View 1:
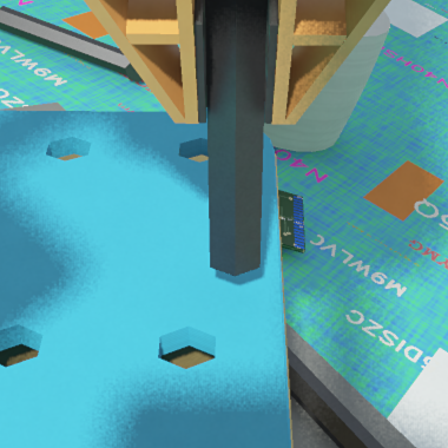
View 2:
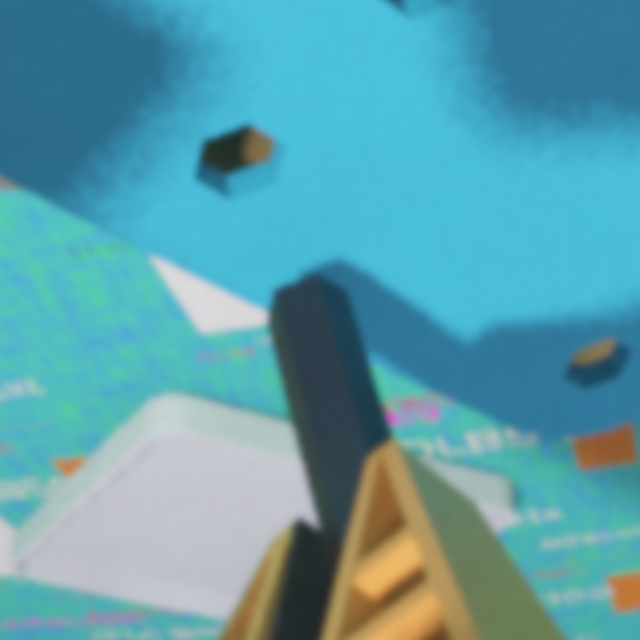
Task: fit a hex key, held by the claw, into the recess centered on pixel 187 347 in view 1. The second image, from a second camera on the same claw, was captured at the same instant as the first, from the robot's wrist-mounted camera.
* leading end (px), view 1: [235, 261]
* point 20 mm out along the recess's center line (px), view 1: [183, 241]
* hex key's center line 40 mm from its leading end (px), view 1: [236, 22]
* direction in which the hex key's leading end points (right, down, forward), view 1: [0.00, 0.77, 0.64]
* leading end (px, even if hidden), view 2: [305, 301]
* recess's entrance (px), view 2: [239, 162]
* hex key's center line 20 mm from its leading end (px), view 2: [346, 445]
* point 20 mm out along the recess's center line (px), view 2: [272, 300]
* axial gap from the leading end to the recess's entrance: 0.0062 m
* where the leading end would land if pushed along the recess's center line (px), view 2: [294, 261]
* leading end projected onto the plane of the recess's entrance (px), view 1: [234, 291]
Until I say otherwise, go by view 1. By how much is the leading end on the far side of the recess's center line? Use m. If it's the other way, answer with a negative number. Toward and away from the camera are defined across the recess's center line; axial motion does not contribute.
+0.0139
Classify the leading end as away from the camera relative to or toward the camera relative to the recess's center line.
away
